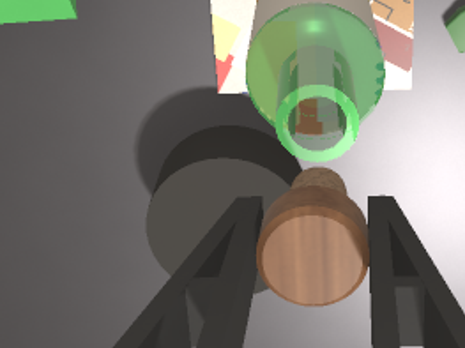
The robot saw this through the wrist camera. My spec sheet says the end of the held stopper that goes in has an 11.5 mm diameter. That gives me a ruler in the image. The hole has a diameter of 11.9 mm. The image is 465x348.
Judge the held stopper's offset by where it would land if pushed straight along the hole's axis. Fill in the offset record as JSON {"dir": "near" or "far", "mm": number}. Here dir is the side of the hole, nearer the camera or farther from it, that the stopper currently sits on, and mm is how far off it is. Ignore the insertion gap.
{"dir": "near", "mm": 1.7}
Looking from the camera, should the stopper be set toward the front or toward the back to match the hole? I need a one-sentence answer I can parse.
It should be set toward the back.
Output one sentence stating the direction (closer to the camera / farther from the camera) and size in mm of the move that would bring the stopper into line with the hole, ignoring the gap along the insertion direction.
Move it 1.7 mm farther from the camera.
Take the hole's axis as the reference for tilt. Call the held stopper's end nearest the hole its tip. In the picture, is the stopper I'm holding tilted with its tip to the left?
No
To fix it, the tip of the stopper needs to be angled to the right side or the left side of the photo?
It needs to be angled to the left side.
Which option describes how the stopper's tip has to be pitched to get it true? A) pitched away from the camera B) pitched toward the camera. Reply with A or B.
B
